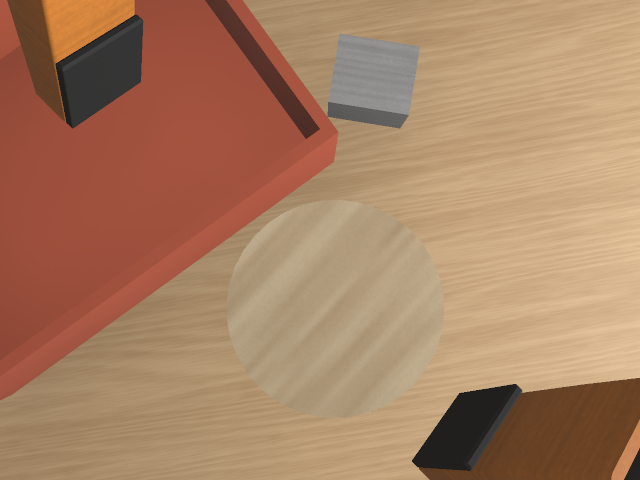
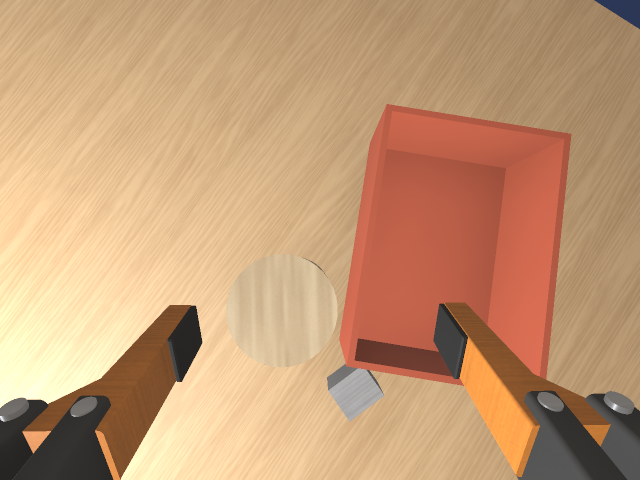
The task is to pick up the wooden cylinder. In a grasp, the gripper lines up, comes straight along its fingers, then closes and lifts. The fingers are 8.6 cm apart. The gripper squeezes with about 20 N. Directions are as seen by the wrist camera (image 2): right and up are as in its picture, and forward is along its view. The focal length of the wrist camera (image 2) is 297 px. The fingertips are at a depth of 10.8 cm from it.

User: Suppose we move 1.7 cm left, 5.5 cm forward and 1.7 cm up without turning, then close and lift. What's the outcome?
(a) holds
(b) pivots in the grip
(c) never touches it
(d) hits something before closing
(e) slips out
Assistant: a

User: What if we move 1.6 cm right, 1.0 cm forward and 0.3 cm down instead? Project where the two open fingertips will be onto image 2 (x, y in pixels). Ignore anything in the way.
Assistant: (251, 324) and (466, 323)

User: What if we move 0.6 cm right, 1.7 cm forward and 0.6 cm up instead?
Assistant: (231, 299) and (434, 297)
